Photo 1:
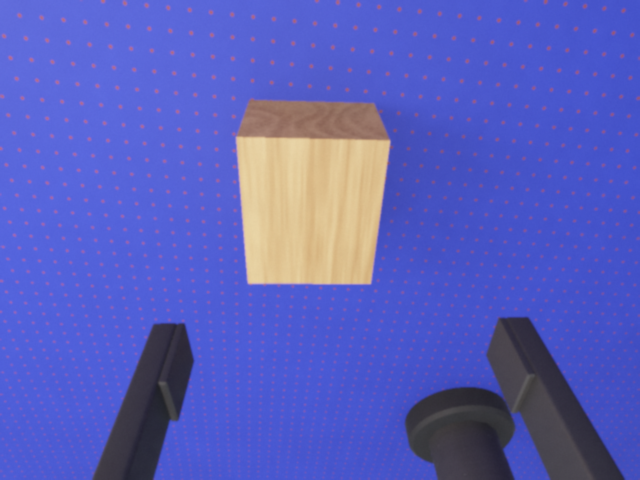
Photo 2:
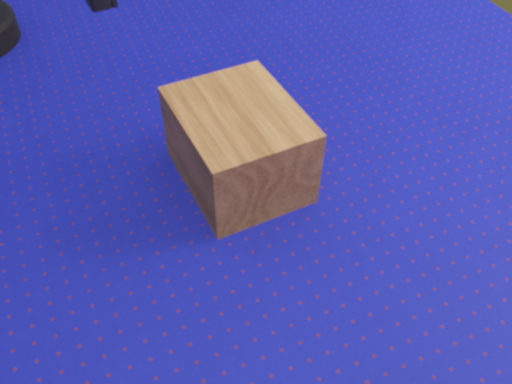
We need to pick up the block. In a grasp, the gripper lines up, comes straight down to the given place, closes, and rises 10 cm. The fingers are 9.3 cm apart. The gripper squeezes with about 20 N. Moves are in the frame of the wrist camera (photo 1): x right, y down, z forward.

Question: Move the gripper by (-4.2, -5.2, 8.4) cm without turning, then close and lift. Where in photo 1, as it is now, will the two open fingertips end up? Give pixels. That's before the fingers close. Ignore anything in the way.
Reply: (158, 198) and (343, 196)

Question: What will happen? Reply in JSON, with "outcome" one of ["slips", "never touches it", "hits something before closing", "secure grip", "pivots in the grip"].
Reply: {"outcome": "hits something before closing"}
